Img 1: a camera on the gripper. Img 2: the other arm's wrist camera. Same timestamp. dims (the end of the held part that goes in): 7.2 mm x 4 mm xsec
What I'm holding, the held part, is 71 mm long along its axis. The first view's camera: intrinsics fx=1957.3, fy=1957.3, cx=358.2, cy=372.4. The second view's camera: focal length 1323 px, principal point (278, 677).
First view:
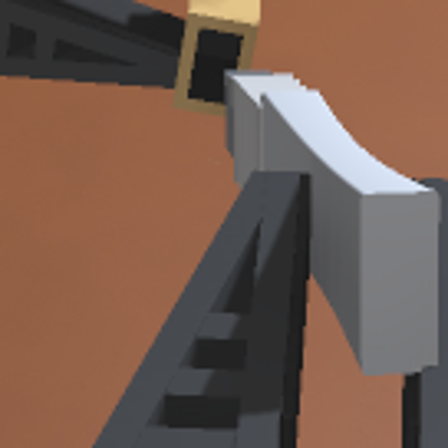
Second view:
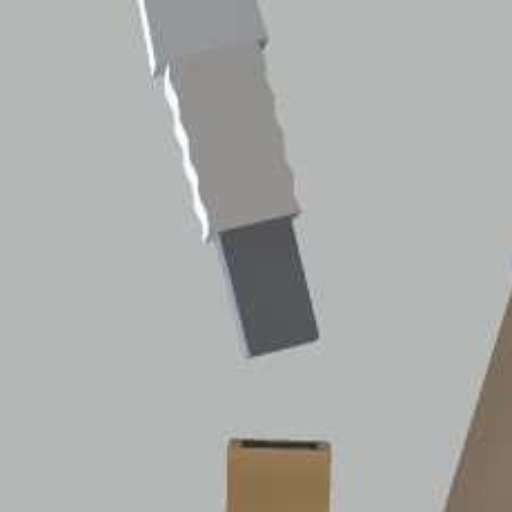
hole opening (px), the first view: (215, 66)
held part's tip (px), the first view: (246, 108)
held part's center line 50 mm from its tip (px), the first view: (339, 214)
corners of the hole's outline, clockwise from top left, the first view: (199, 27), (243, 35), (230, 105), (187, 98)
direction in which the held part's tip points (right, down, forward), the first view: [-0.18, -0.27, 0.94]
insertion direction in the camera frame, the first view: [-0.02, -0.51, 0.86]
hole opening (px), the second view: (279, 444)
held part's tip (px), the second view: (281, 349)
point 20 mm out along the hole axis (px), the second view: (286, 230)
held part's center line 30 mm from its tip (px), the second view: (203, 32)
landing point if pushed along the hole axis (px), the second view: (278, 439)
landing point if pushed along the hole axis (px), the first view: (249, 72)
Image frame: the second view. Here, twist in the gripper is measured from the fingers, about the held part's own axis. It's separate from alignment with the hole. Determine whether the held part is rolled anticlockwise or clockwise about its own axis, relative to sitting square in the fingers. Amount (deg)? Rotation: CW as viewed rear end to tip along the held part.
anticlockwise, 2.8°
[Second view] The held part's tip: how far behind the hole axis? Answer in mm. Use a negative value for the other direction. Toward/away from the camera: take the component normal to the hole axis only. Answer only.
3.4
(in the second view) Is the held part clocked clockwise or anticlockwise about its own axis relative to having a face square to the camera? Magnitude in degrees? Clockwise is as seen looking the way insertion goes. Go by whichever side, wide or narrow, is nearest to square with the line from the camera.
anticlockwise, 9.9°
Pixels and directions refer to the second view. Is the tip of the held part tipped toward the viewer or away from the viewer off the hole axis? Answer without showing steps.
toward
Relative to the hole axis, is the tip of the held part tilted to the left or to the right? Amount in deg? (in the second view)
right, 16.1°
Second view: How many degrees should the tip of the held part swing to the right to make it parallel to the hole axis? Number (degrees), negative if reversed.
-16.1
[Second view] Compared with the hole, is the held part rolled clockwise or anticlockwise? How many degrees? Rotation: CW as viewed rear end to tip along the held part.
anticlockwise, 10.2°
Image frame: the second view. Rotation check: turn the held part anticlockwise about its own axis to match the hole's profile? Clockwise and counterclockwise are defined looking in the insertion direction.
no
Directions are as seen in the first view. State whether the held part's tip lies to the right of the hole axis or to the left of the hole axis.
right
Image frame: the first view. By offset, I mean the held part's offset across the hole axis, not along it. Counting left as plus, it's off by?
-3.4 mm
